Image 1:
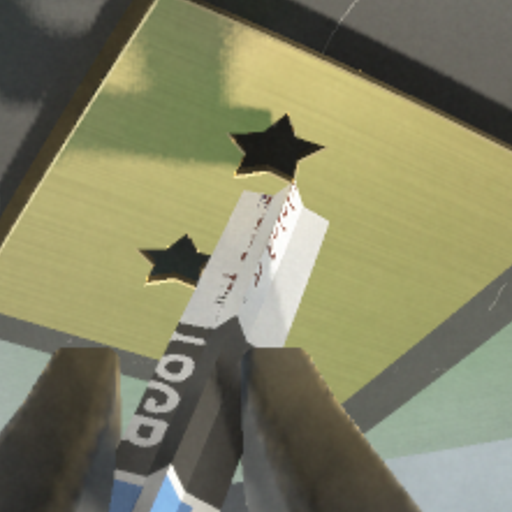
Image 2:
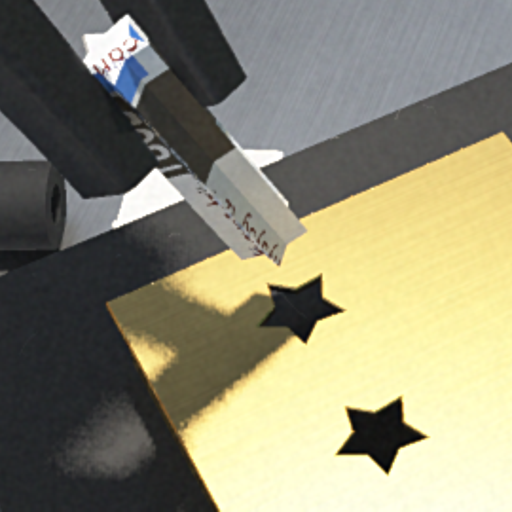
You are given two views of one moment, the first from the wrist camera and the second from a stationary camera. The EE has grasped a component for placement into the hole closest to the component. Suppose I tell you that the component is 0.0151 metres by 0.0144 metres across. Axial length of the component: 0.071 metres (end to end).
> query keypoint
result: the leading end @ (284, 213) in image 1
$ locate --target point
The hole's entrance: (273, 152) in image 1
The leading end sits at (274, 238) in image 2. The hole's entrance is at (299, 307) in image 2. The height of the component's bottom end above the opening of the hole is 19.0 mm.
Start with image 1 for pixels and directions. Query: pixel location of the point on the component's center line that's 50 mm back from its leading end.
(191, 430)
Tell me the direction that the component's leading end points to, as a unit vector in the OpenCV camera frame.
[0.32, -0.67, 0.67]
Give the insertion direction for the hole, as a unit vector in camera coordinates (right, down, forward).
[0.00, -0.82, 0.57]
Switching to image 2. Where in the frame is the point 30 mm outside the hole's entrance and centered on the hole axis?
(286, 211)
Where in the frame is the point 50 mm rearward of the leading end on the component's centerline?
(161, 110)
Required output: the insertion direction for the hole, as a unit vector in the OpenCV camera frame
[0.02, 0.75, 0.66]
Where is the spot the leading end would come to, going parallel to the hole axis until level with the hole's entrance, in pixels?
(283, 297)
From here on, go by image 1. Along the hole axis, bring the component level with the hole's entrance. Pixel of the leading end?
(277, 135)
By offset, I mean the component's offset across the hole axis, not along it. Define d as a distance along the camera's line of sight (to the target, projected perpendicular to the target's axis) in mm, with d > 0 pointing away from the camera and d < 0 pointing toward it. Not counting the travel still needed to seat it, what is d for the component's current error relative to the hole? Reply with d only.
-4.3
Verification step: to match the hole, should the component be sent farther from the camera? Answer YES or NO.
YES
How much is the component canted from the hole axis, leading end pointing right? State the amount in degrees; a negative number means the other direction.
17
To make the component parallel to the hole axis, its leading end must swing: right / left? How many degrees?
Left, 17 deg
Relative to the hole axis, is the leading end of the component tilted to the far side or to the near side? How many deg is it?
Far side, 13 deg
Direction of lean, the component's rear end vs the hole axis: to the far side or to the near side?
Near side
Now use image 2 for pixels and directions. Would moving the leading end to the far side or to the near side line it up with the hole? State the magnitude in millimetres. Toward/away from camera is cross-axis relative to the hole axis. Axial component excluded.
Near side, 3.3 mm
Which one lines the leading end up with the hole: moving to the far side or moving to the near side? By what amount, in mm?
Near side, 3.3 mm
